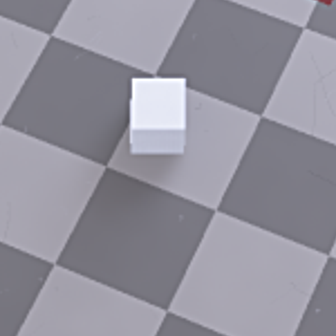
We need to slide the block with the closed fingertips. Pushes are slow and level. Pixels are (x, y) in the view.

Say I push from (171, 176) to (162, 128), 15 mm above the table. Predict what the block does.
It slides along with almost no turn.
